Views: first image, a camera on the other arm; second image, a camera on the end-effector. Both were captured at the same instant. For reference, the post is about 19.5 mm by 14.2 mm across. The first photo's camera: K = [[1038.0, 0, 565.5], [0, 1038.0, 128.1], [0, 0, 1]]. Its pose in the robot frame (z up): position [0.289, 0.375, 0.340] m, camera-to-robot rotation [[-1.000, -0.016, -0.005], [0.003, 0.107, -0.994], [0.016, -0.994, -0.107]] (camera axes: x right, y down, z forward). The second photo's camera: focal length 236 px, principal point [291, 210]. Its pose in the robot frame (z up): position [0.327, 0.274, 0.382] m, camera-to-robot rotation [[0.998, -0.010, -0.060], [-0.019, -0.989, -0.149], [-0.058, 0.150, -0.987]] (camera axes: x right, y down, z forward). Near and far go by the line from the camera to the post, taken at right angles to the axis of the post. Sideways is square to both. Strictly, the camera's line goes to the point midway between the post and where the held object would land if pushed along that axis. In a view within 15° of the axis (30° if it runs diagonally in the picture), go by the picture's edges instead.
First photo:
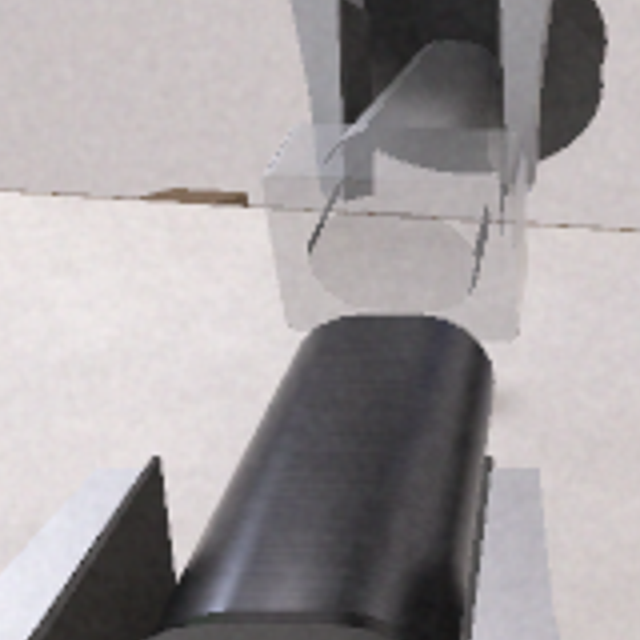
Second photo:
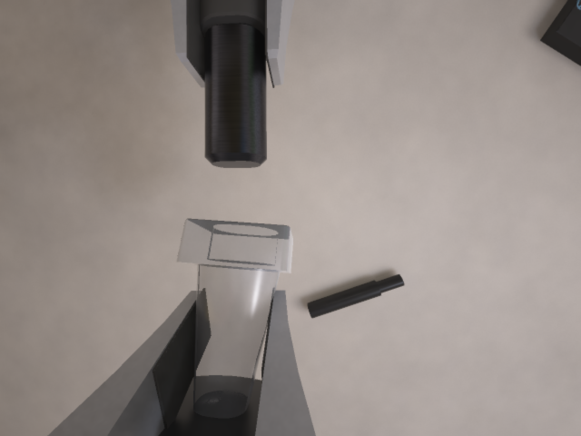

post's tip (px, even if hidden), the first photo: [395, 371]
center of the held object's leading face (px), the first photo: [392, 263]
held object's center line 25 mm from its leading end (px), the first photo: [433, 148]
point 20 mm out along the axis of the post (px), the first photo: [423, 284]
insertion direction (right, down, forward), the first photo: [0.00, 0.28, -0.96]
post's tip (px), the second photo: [236, 164]
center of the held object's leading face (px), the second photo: [246, 230]
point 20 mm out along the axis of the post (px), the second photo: [236, 227]
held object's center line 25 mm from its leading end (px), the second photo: [234, 318]
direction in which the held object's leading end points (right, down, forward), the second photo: [0.08, -0.96, 0.28]
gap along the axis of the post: 21 mm
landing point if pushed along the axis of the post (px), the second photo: [245, 163]
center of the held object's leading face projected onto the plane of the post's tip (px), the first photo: [358, 350]

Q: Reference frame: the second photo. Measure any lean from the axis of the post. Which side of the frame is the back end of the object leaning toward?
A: Left

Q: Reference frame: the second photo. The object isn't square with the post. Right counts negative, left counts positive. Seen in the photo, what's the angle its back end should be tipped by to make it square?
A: -8°

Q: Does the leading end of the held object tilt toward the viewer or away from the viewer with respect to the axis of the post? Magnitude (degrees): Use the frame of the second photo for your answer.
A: 13 degrees away

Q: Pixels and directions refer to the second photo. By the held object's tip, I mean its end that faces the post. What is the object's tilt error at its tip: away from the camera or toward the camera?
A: The tip is off by 13° away from the camera.

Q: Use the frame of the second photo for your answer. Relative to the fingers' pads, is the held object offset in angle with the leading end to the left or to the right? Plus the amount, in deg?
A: 5 degrees right

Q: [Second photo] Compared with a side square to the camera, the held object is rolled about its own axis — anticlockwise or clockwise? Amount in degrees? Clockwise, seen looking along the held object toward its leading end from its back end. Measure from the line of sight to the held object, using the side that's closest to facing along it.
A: 15 degrees anticlockwise

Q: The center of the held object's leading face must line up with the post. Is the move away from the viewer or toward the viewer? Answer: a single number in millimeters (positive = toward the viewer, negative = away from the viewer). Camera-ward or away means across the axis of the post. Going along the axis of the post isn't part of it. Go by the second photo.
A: -3

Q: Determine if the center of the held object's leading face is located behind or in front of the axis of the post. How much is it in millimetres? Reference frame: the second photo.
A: 3 mm in front
